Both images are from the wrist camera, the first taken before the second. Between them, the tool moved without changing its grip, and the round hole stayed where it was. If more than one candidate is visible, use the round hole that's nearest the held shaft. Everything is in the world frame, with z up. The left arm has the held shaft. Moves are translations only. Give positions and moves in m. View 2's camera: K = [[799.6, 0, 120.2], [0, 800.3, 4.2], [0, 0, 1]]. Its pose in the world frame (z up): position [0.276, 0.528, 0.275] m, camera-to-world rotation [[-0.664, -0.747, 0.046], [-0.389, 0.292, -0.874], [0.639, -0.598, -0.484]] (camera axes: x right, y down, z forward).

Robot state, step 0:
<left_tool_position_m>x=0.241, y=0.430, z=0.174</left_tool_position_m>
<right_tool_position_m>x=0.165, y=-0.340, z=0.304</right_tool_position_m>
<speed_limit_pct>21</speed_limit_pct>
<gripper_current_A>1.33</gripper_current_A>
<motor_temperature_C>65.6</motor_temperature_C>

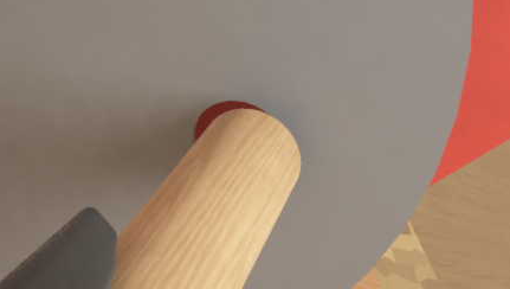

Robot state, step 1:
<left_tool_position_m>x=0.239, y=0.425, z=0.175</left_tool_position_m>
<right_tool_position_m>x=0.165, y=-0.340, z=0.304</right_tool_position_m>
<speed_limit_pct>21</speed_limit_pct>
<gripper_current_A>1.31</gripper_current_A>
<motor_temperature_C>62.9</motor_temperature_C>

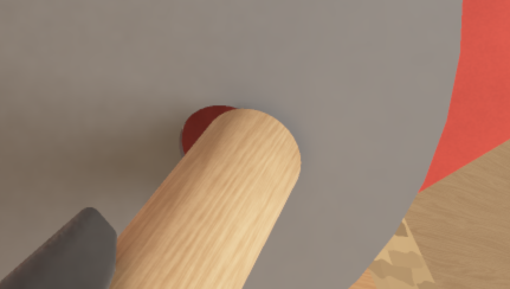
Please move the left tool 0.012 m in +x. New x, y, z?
x=0.251, y=0.425, z=0.175

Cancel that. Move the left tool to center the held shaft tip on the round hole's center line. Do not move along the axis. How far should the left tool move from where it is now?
x=0.004, y=0.000, z=-0.006
